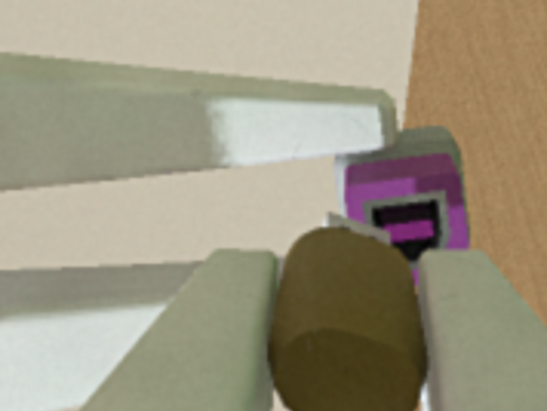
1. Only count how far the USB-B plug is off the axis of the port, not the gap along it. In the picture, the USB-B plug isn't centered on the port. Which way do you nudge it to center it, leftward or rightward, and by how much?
Rightward, 7.7 mm

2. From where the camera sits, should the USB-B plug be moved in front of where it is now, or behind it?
behind

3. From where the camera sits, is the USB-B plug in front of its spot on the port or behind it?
in front

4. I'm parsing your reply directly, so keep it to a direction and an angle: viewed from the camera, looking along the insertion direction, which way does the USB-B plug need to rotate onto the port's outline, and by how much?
counterclockwise 27.5°
